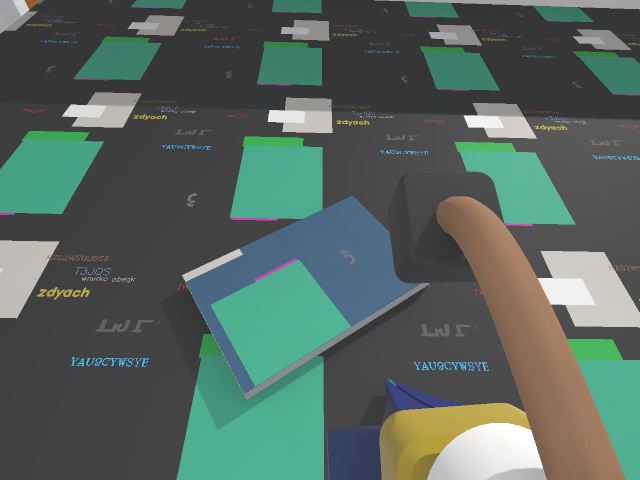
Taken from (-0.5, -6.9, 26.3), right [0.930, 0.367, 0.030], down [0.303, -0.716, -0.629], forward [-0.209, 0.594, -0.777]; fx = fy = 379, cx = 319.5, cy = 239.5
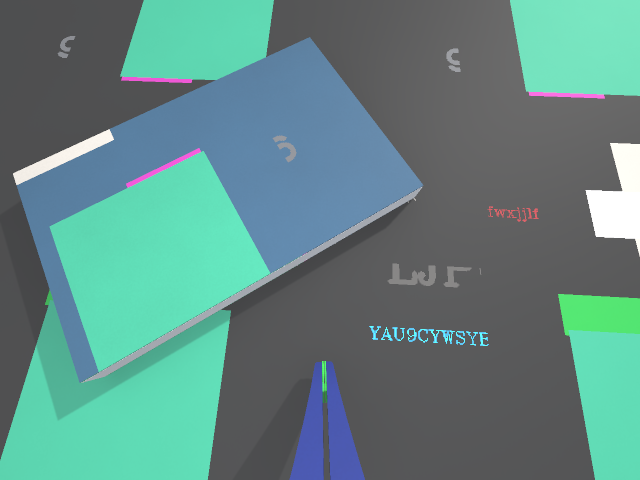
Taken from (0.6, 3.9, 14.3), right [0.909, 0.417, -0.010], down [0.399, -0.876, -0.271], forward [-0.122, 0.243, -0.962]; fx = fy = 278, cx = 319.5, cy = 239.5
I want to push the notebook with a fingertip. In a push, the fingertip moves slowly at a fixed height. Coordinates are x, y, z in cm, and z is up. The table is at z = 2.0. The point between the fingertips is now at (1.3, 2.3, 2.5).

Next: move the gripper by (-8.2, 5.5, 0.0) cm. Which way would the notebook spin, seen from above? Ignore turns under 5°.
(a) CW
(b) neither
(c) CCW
b

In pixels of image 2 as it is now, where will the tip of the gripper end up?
(215, 173)

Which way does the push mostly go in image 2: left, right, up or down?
up

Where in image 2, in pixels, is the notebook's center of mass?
(220, 186)
